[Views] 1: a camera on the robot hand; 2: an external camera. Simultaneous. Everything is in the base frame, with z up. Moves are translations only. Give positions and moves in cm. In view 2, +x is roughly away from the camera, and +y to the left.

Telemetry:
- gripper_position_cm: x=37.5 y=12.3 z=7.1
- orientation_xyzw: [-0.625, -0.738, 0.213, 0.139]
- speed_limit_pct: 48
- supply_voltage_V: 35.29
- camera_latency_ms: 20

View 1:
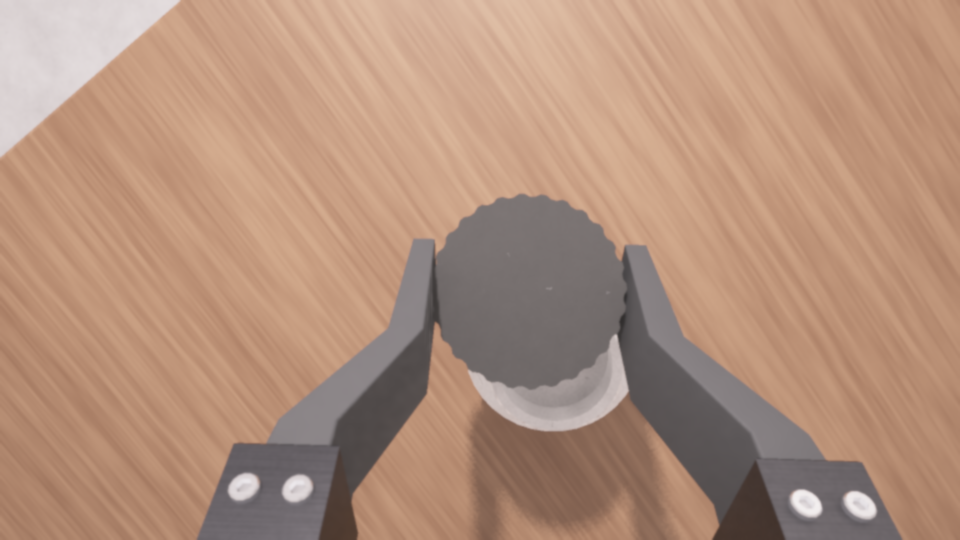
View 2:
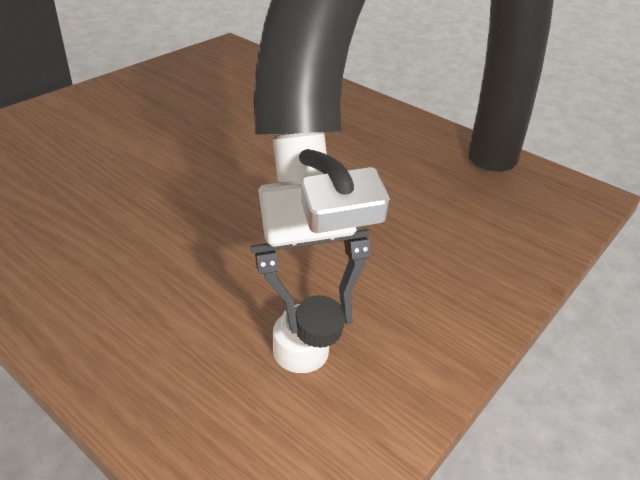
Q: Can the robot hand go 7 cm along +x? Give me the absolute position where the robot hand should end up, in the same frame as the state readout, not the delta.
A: x=44.5 y=12.3 z=7.1

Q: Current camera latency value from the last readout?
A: 20 ms
